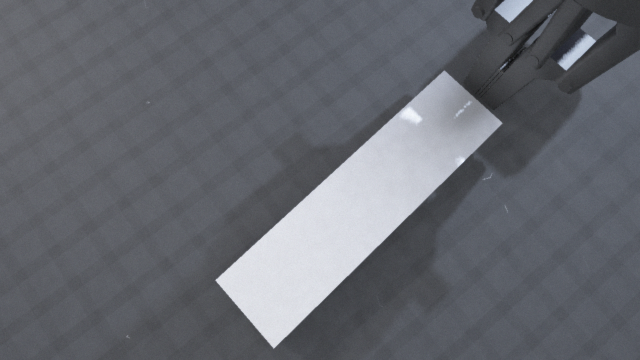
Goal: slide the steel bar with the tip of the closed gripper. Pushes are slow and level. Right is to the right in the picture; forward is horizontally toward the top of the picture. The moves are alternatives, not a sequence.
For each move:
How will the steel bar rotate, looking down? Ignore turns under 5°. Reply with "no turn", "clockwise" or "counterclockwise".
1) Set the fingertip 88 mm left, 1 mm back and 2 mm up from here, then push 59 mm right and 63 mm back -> clockwise
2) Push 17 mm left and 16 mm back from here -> no turn
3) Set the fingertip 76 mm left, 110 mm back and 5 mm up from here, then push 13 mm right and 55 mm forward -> clockwise
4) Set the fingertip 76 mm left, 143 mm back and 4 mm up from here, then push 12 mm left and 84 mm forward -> clockwise
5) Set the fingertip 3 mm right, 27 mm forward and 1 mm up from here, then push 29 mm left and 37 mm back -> no turn
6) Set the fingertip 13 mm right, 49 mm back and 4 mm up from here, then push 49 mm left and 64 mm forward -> counterclockwise
